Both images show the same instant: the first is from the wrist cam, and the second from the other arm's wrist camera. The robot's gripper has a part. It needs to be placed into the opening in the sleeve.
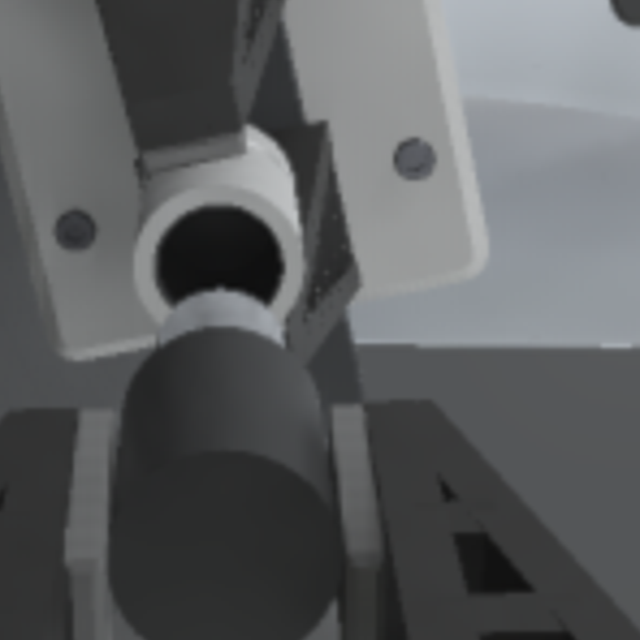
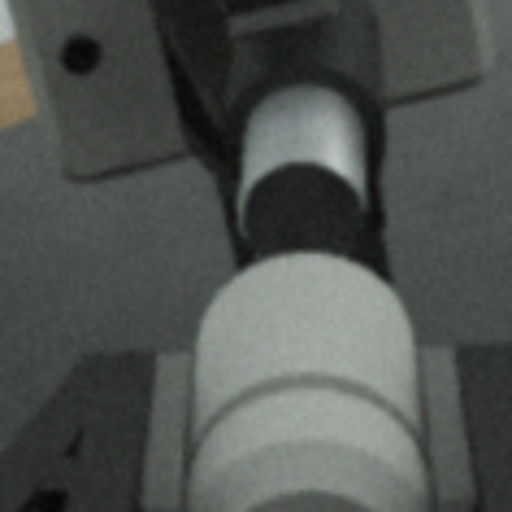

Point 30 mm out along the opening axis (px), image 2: [302, 162]
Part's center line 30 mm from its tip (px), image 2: [307, 65]
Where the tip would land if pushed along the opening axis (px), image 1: [219, 266]
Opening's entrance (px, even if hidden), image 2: [305, 352]
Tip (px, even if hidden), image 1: [220, 351]
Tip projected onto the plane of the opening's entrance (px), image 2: [305, 351]

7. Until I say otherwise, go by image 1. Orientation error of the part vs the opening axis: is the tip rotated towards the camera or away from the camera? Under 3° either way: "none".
none

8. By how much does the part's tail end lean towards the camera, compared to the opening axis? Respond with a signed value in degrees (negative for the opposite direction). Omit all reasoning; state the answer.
1
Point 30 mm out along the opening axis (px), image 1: [219, 402]
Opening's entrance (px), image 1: [218, 266]
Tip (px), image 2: [302, 217]

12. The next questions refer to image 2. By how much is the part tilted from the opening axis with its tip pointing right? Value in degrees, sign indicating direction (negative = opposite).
-1

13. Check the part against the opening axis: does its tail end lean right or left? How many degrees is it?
Right, 1°
